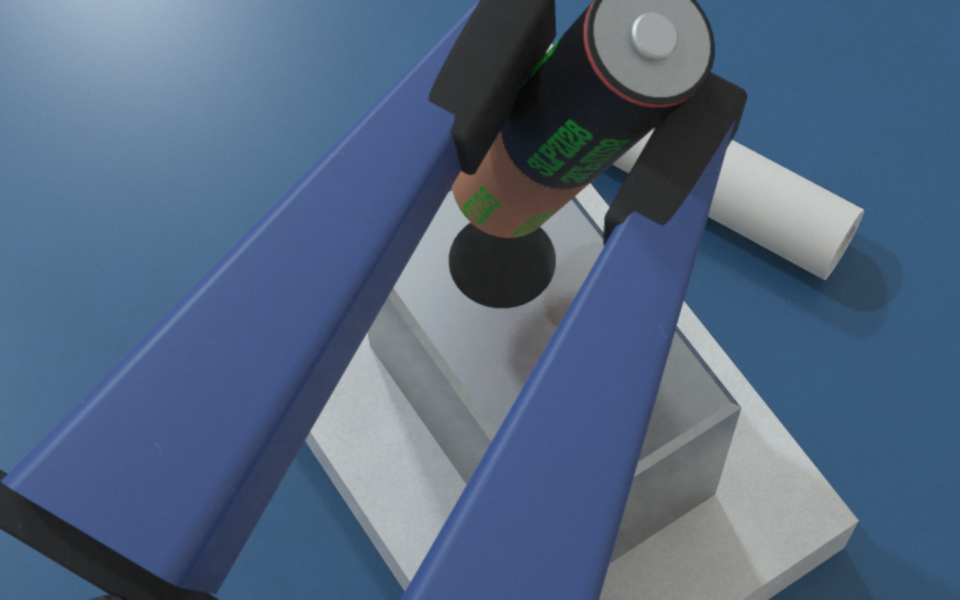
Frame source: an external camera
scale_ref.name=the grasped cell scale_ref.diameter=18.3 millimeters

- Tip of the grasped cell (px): [503, 185]
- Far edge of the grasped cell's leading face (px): [506, 133]
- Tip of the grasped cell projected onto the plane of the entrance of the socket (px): [504, 238]
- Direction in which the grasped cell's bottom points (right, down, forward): [-0.29, 0.24, 0.93]
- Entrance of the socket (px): [502, 260]
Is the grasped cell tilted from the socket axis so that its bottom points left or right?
Left
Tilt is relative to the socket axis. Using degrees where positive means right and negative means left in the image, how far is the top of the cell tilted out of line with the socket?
18°
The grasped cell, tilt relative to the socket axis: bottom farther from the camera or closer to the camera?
Farther
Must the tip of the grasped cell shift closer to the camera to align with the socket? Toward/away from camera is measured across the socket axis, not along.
Yes
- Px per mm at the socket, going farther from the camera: 5.1
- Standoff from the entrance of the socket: 19 mm
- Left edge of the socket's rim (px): [448, 260]
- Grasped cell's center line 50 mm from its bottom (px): [611, 78]
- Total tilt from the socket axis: 21°
